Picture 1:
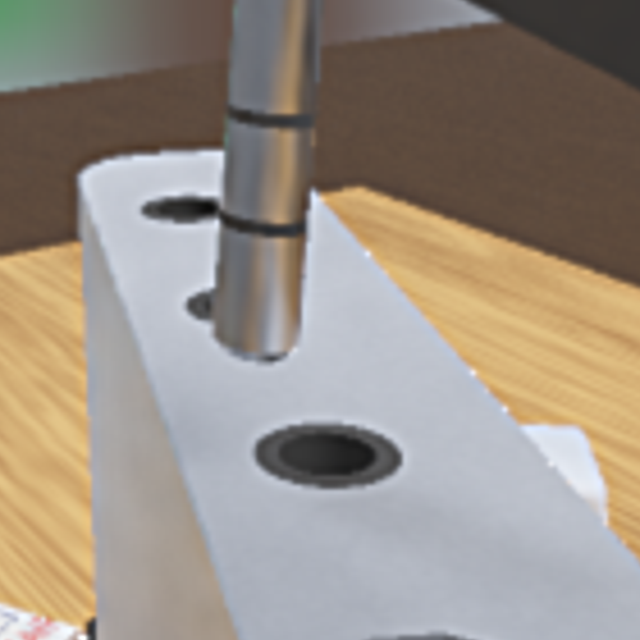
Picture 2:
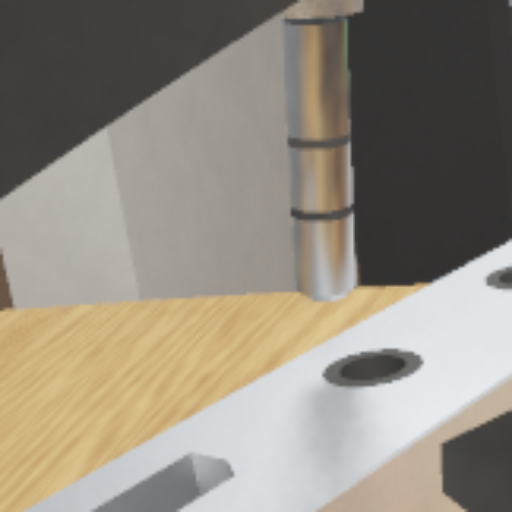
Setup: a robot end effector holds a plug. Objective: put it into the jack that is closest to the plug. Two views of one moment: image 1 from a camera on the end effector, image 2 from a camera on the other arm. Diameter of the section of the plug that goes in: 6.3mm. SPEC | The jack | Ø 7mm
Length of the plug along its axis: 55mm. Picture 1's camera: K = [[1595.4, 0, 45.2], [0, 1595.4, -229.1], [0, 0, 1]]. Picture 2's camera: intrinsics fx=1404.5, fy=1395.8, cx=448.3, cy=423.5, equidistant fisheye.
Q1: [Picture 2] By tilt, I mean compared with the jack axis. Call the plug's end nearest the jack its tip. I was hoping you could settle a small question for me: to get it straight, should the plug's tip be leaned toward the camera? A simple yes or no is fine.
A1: Yes
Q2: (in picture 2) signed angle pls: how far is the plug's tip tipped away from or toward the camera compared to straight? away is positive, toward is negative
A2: +3.3°
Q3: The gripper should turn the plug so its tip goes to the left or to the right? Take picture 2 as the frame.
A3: So the tip goes to the right.
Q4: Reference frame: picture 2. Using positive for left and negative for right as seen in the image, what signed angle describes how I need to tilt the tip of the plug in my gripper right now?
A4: -5.9°
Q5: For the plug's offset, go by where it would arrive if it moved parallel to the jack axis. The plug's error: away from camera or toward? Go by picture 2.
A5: Away from the camera.
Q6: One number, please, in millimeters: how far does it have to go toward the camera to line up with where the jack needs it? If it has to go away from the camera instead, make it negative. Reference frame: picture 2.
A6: +3.4 mm
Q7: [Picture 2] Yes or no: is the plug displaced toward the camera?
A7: No
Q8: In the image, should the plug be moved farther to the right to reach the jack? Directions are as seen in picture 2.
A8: Yes
